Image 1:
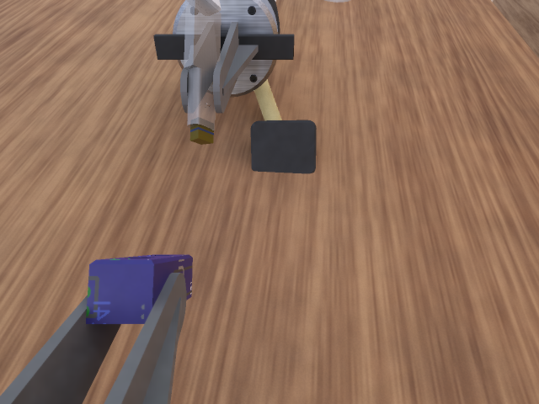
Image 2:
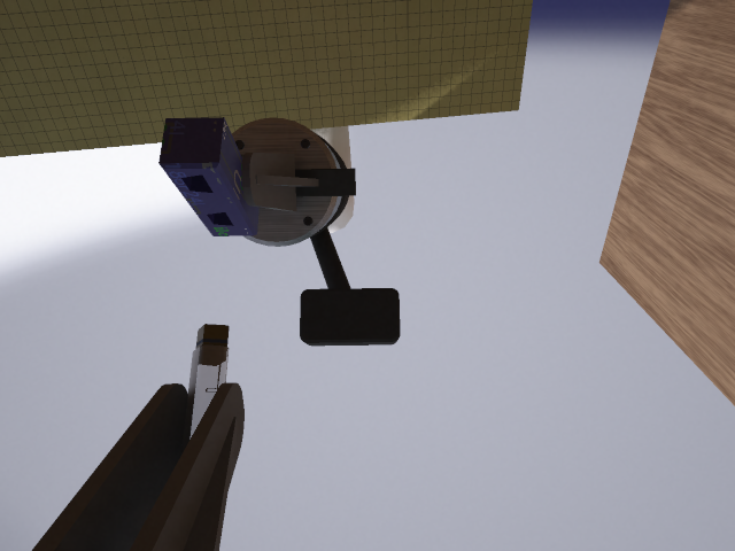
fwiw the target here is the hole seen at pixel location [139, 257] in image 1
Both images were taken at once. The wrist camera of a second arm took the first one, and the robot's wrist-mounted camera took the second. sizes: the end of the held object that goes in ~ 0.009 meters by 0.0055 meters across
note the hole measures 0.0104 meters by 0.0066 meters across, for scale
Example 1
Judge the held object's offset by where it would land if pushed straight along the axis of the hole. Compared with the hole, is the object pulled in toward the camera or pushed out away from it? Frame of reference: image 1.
Pushed out
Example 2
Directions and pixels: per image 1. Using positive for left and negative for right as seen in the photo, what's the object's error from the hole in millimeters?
-19 mm
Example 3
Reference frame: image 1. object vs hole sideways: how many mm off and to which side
19 mm, right
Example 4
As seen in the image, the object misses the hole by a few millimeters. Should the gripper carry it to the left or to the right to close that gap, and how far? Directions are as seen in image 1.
To the left, 19 mm
